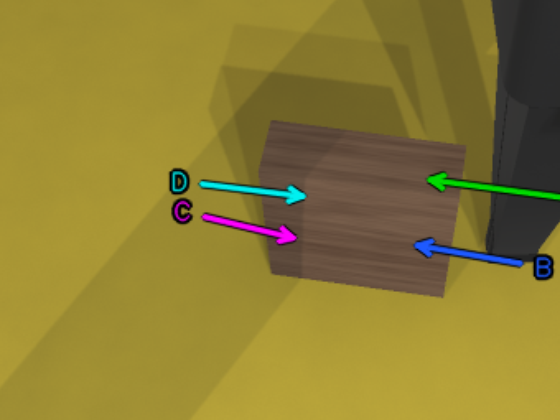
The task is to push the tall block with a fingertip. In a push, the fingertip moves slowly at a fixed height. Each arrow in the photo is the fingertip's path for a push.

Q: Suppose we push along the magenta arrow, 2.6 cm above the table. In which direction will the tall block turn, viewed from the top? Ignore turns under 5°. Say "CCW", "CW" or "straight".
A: CCW
